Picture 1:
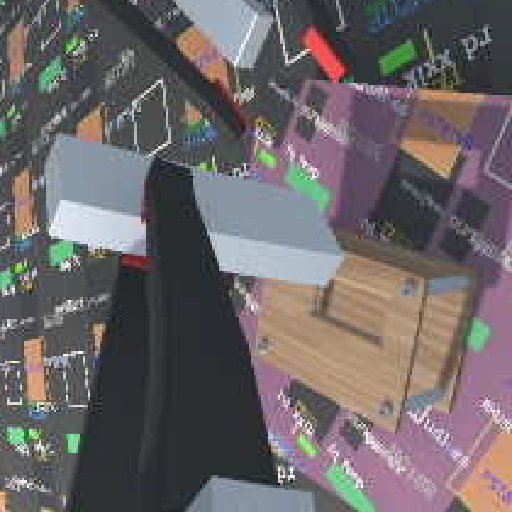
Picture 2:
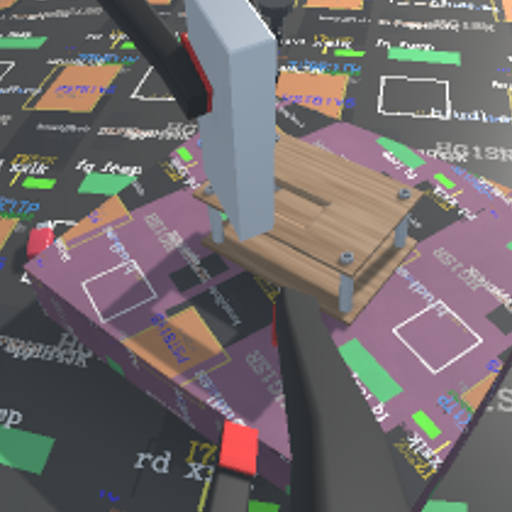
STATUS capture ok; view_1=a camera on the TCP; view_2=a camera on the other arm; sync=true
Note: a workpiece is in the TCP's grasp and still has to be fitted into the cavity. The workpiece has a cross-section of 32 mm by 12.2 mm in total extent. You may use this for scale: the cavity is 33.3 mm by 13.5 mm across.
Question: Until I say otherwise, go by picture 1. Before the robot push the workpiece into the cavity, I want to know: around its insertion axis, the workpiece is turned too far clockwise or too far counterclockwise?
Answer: Too far clockwise

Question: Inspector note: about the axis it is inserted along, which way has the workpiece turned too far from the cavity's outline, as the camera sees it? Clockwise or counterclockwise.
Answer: clockwise

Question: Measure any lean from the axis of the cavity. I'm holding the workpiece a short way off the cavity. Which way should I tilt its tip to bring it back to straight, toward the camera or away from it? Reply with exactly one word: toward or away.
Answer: away

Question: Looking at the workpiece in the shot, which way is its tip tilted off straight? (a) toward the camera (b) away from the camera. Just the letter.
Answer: a

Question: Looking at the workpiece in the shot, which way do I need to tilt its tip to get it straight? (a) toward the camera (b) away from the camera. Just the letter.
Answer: b

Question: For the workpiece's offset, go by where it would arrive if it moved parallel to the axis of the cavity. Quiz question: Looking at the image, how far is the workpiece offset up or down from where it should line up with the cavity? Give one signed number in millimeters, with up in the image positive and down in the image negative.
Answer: +22.6 mm

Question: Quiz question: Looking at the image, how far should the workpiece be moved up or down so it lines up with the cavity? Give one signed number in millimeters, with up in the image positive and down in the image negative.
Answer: -22.6 mm

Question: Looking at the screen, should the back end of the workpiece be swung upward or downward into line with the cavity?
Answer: downward

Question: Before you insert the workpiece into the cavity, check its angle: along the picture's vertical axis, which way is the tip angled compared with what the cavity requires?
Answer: Down

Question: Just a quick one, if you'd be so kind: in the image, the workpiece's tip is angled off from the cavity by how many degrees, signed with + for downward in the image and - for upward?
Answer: +12°
